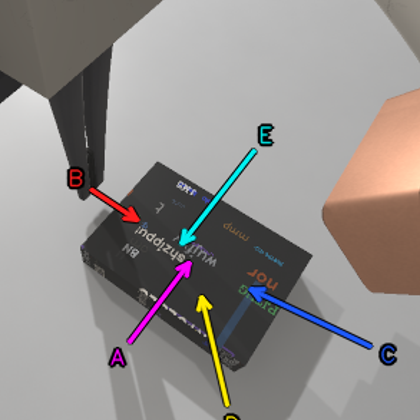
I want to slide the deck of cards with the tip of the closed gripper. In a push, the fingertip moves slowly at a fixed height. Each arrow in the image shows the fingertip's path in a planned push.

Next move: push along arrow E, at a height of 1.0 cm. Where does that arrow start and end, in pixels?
From (254, 151) to (182, 243)

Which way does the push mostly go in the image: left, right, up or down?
down

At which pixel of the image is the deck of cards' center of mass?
(192, 258)

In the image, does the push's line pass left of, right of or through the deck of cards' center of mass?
Left of it

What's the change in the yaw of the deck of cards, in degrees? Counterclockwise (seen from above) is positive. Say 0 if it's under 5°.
19
